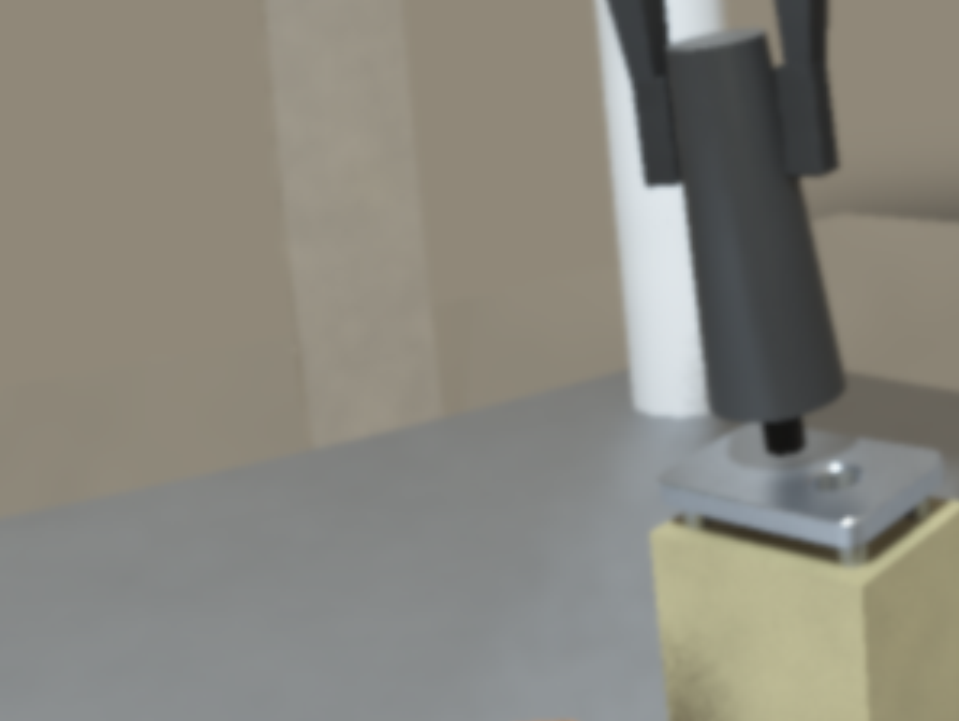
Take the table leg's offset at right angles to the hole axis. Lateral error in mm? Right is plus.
-7.9 mm
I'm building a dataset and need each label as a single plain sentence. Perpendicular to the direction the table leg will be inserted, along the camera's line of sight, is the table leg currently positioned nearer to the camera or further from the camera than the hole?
It is positioned further from the camera.
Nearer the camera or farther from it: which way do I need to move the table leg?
Nearer the camera.
